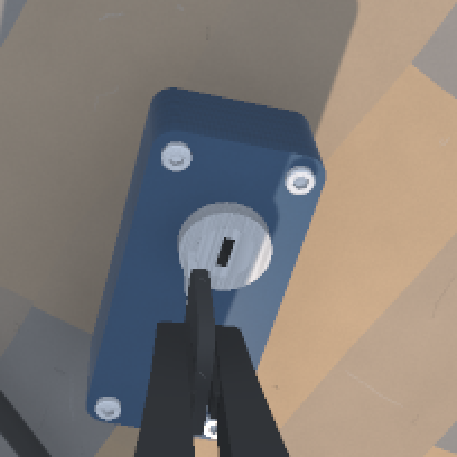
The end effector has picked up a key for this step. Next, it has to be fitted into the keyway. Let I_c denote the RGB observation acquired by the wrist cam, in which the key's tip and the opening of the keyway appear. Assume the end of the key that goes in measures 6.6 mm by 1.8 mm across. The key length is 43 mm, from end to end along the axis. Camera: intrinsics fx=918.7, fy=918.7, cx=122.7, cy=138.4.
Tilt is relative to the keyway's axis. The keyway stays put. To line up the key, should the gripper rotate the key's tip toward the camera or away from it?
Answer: Rotate the tip 2.2° toward the camera.
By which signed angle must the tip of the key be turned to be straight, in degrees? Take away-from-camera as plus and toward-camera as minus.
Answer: -2.2°
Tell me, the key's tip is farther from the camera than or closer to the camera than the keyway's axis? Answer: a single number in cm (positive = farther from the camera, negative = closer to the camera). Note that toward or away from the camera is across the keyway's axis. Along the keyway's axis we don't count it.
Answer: -0.1
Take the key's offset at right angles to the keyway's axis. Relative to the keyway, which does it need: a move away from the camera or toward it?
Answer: away
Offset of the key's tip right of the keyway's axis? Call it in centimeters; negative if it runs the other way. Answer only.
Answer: -0.8
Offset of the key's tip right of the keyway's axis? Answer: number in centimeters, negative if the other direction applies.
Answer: -0.8
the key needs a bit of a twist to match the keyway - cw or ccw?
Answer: cw
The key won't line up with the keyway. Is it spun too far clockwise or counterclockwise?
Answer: It's spun 8.0° too far counterclockwise.
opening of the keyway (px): (225, 252)
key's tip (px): (188, 257)
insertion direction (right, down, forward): [0.02, -0.47, 0.88]
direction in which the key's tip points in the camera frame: [0.02, -0.43, 0.90]
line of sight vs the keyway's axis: 35.1°
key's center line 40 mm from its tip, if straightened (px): (199, 391)
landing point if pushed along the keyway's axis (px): (188, 250)
